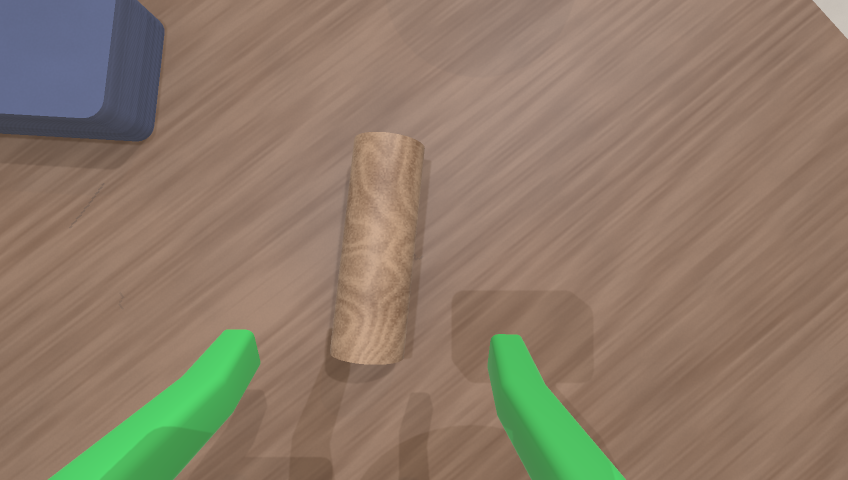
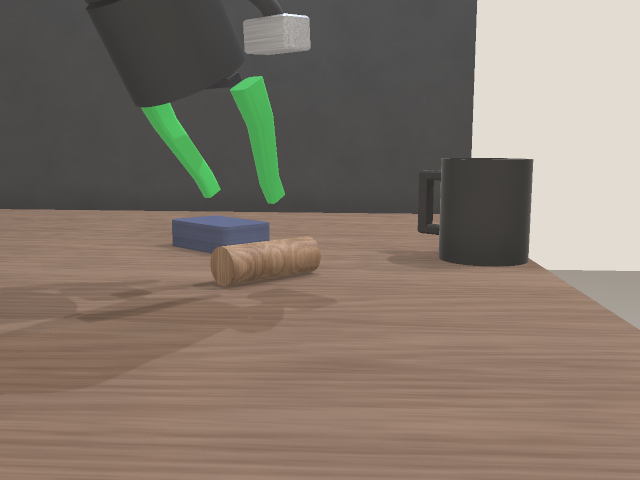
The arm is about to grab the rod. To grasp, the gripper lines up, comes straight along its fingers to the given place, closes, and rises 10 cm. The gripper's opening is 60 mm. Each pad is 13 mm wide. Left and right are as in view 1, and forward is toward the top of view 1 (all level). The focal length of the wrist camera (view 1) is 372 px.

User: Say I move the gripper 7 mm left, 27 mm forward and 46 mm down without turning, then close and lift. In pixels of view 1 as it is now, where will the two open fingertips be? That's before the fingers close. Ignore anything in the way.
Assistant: (293, 251) and (448, 253)

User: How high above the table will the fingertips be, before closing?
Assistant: 19 mm

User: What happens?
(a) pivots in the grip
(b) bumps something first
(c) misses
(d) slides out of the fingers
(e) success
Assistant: e

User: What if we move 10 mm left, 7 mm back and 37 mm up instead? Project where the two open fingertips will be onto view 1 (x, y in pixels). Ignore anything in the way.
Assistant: (90, 448) and (467, 455)

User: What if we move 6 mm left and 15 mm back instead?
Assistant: (234, 407) and (467, 412)
